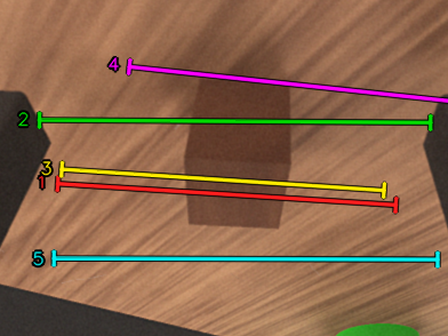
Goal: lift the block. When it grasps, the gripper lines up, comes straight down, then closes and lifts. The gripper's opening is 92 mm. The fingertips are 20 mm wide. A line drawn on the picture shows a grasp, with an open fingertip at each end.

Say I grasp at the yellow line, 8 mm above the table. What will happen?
It's held firmly, and lifts cleanly.
